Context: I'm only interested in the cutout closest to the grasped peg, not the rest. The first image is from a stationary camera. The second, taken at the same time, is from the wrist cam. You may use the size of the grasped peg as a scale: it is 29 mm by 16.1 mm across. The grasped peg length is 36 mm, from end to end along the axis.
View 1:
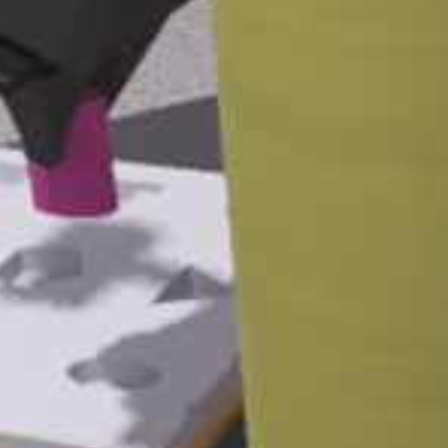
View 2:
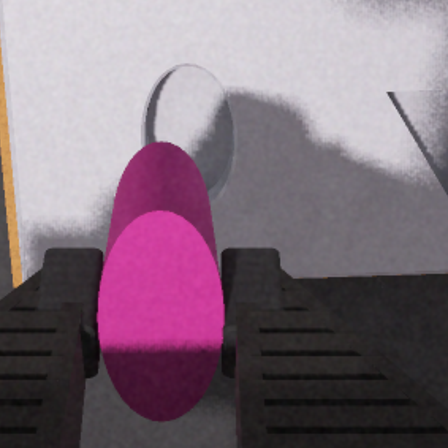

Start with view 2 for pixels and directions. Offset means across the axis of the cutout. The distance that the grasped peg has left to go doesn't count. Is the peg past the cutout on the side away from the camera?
No
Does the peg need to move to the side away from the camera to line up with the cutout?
Yes
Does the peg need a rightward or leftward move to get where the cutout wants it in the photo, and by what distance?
Rightward, 4 mm
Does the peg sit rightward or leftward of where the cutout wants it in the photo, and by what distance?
Leftward, 4 mm
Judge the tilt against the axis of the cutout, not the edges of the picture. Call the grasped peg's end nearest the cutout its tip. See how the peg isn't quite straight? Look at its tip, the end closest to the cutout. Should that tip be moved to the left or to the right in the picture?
Right
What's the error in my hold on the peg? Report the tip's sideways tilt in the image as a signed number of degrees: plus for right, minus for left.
-2°
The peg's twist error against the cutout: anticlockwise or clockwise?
The twist error is clockwise.
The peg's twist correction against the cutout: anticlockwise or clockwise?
The twist correction is anticlockwise.
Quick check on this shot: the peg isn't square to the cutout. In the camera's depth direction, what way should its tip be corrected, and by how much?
Toward the camera, 2°
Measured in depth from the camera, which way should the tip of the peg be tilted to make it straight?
Toward the camera
